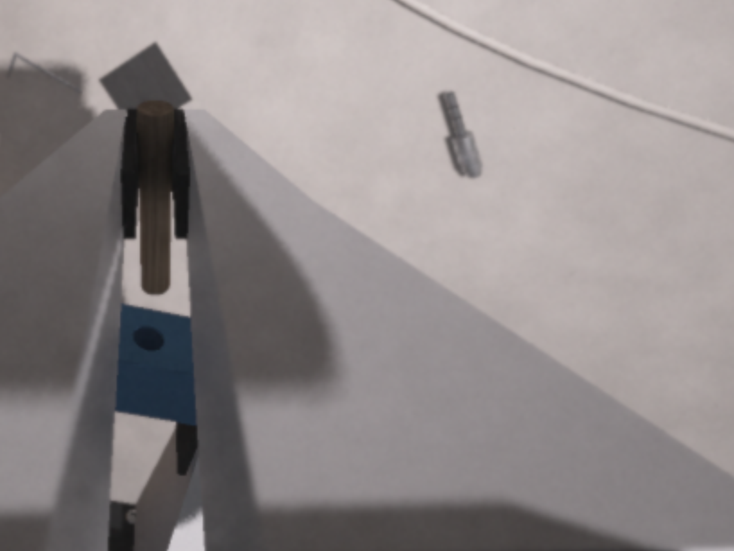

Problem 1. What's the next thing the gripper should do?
Tilt the held rod's rear end 13° right and 10° to the far side, pivoting on its tip. Shift the held rod 2.4 mm right. Then push it straight in.
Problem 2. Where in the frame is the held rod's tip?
(155, 284)
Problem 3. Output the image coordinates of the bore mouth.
(148, 337)
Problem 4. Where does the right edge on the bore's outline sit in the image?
(163, 342)
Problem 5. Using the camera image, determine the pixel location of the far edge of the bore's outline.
(151, 327)
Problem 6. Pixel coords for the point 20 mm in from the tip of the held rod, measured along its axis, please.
(155, 216)
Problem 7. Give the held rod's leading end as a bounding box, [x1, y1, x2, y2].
[140, 274, 170, 295]
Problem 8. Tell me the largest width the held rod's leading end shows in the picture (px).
29 px
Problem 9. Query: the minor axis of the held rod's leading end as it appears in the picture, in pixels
21 px
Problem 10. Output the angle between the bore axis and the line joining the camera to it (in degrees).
48°
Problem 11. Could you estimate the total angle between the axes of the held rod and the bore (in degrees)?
16°
